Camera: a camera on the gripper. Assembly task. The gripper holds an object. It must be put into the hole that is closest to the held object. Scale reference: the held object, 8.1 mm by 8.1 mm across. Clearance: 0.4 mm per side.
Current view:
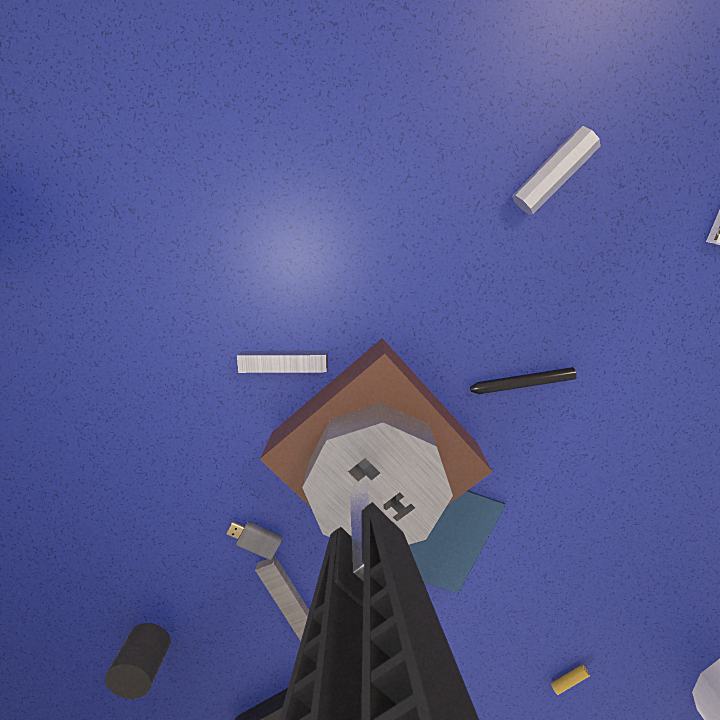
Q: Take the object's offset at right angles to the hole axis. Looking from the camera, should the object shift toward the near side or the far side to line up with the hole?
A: Near side

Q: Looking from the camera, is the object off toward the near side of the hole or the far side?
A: Far side
